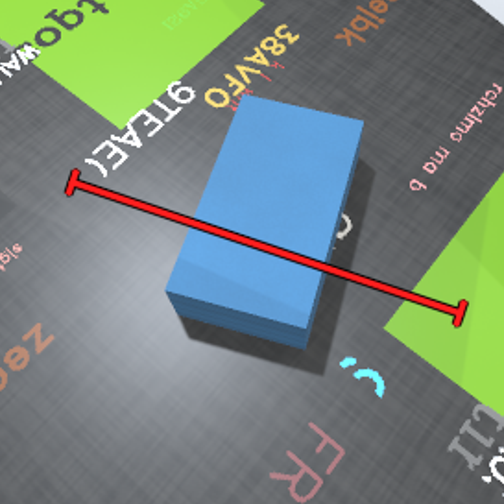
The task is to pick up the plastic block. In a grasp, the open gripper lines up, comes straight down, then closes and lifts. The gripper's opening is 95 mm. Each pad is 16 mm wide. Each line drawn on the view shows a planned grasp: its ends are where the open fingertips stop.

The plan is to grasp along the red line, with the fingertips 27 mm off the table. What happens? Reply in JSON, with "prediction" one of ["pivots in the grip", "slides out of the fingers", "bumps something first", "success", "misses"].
{"prediction": "misses"}
